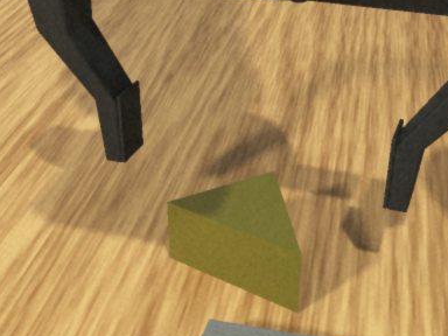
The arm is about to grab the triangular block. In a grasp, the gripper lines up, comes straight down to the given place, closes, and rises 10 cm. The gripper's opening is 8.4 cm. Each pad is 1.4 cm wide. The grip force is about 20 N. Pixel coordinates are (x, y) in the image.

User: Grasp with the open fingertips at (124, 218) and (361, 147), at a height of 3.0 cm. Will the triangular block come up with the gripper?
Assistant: No.
